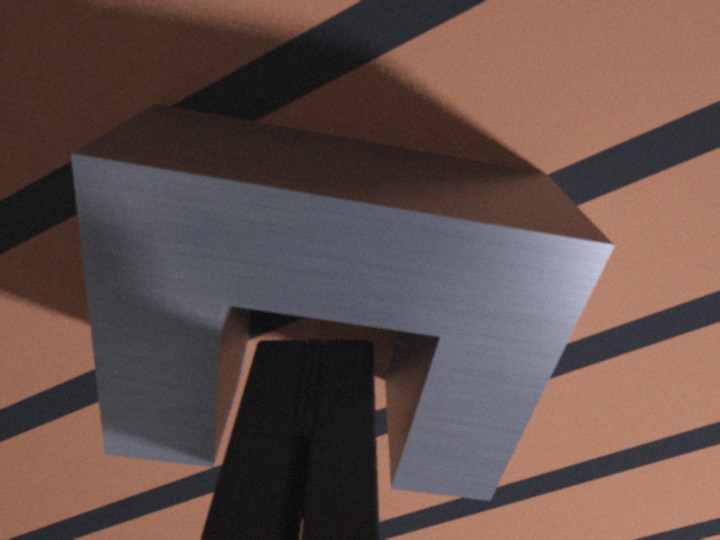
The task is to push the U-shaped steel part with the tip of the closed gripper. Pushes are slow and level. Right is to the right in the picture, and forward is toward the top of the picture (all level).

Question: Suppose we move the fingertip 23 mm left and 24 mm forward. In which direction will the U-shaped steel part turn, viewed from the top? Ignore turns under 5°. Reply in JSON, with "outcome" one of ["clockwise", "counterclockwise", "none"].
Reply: {"outcome": "clockwise"}

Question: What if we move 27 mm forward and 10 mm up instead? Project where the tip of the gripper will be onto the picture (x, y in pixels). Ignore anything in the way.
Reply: (306, 303)
